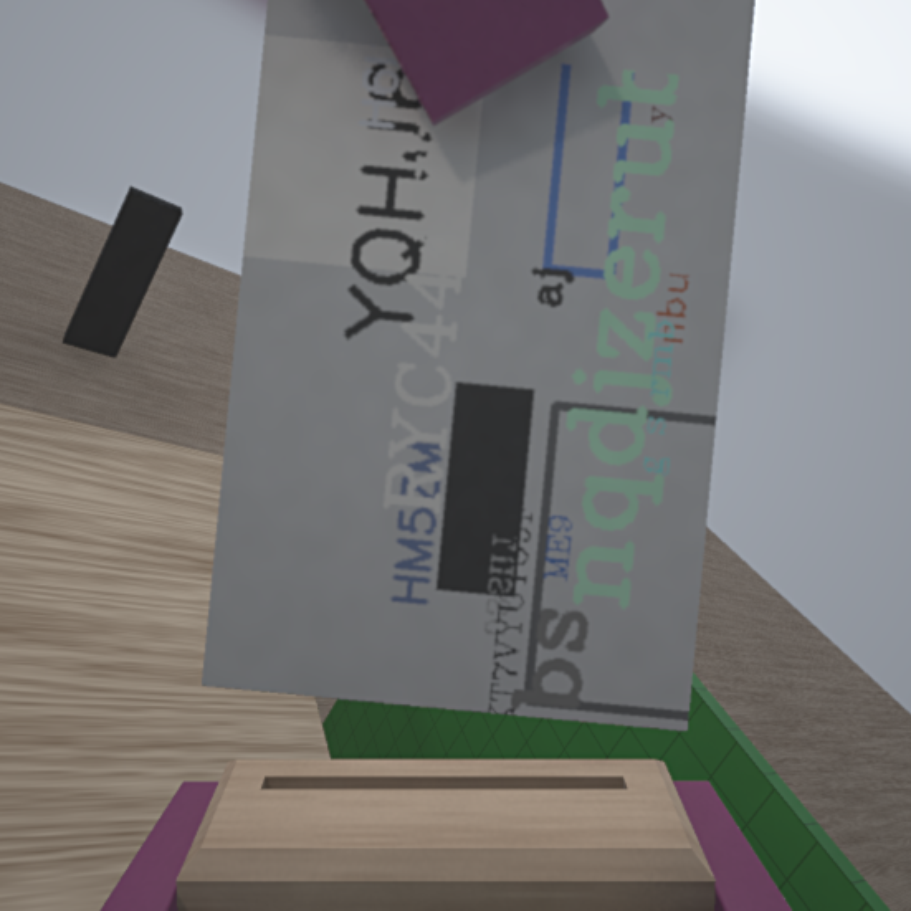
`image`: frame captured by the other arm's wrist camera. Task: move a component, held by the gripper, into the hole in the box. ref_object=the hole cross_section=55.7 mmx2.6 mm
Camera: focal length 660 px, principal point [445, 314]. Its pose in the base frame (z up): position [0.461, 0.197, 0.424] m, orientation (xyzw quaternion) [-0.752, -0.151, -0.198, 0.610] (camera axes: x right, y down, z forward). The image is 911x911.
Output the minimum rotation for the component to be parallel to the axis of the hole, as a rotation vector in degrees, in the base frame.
[4, -5, 3]

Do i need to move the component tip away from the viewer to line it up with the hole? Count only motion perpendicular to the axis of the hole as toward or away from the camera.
Yes

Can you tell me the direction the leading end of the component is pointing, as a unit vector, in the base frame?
[0.38, -0.21, -0.90]

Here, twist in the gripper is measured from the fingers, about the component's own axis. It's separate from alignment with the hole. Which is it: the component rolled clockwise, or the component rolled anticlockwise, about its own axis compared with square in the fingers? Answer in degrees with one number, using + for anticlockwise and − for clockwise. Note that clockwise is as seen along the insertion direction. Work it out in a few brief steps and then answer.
Across its leading end, its midline runs from [215, 685] to [673, 728]
Square in the fingers, that would run from [213, 688] to [671, 726]
So it's rolled about 1° clockwise
So: -1

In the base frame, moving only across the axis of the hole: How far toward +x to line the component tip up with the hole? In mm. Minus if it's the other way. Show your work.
Move to the right ≈ 0.0 mm, along [0.88, -0.01, 0.48]
Move away from the viewer ≈ 25.4 mm, along [0.07, 0.99, -0.10]
x: 0.0 × 0.88 + 25.4 × 0.07 = 1.8 mm
So: 1.8

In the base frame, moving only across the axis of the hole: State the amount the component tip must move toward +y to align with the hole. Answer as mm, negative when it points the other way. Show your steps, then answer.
Move to the right ≈ 0.0 mm, along [0.88, -0.01, 0.48]
Move away from the viewer ≈ 25.4 mm, along [0.07, 0.99, -0.10]
y: 0.0 × -0.01 + 25.4 × 0.99 = 25.1 mm
So: 25.1

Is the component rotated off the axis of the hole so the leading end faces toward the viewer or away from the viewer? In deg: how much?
Toward, 5 degrees

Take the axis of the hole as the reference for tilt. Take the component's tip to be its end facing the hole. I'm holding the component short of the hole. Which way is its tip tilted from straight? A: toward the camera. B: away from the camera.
A

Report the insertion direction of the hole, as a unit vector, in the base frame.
[0.48, -0.13, -0.87]

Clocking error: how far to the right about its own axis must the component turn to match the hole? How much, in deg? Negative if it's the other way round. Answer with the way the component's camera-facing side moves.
0

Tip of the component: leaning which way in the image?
Left
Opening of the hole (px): [444, 782]
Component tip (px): [444, 707]
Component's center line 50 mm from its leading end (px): [487, 260]
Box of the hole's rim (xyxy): [260, 775, 627, 789]
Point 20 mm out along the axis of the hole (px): [444, 658]
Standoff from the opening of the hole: 30.4 mm
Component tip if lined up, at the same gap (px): [444, 592]
